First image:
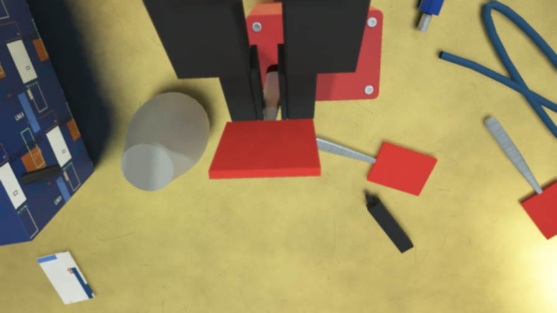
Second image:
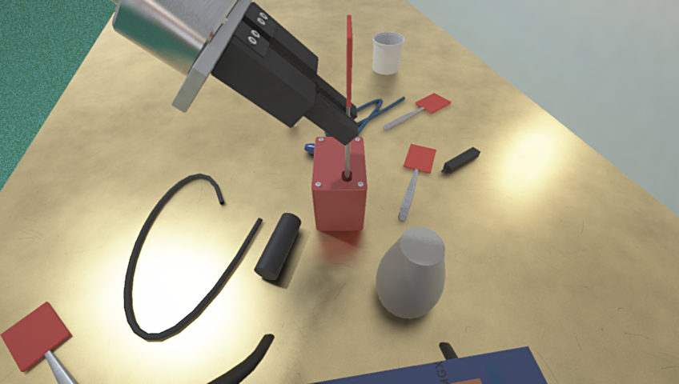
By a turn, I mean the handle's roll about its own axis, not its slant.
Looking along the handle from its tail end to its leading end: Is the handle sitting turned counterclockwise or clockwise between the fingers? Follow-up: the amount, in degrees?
0.0 degrees
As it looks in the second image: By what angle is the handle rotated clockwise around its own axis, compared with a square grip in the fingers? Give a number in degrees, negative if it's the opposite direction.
0.0
